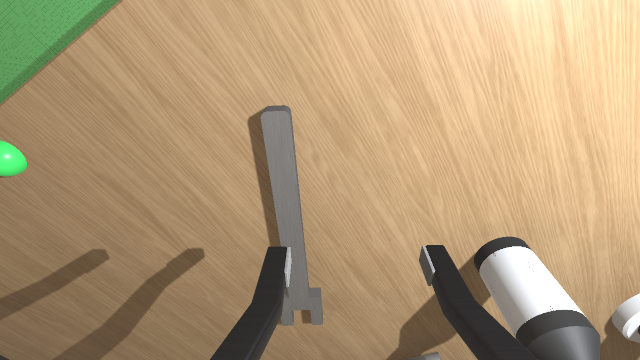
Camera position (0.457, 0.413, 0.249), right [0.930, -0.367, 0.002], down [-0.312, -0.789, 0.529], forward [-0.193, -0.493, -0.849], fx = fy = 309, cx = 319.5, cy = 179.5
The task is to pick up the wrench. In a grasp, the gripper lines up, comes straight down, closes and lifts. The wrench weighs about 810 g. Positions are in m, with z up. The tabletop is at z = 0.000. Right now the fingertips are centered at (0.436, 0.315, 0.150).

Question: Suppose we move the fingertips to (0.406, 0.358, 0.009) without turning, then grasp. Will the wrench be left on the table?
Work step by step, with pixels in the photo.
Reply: Open fingertips: (247, 93) and (320, 92)
Their height above the table: 0.009 m
Way in: clear.
Between the pads: nothing. They close 0.008 m to the side of it.
Answer: Yes.
